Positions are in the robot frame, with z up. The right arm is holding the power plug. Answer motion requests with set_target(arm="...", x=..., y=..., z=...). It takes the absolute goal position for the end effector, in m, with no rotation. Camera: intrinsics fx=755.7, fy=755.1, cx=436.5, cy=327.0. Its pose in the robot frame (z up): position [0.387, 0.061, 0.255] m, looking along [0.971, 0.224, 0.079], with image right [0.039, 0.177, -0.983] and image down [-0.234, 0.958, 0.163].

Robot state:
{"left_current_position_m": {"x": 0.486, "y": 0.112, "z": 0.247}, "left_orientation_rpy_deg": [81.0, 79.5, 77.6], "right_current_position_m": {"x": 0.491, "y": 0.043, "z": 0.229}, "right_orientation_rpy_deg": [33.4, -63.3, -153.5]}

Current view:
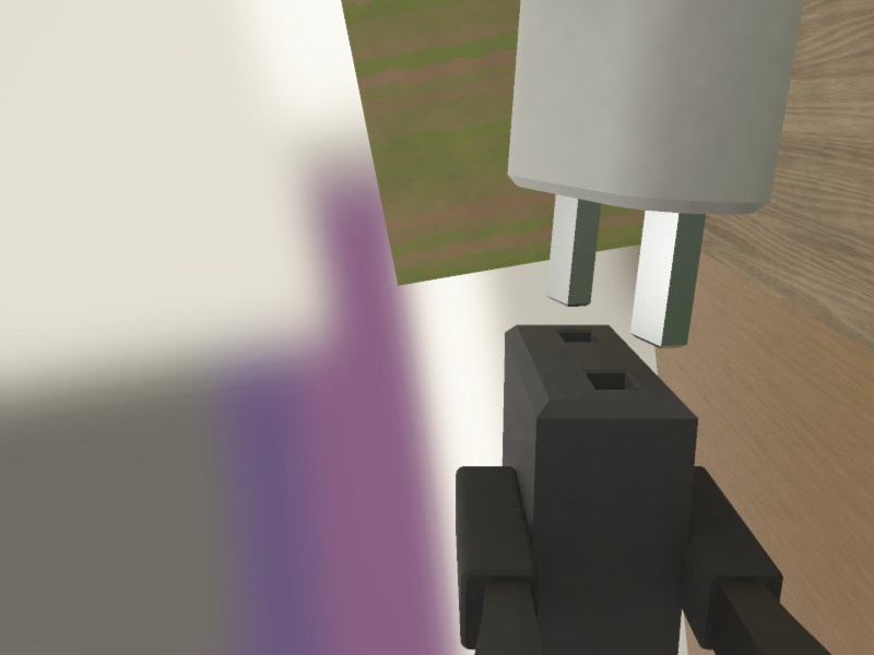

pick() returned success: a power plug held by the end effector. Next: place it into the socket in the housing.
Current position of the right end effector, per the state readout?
{"x": 0.491, "y": 0.043, "z": 0.229}
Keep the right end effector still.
set_target(arm="right", x=0.491, y=0.043, z=0.229)
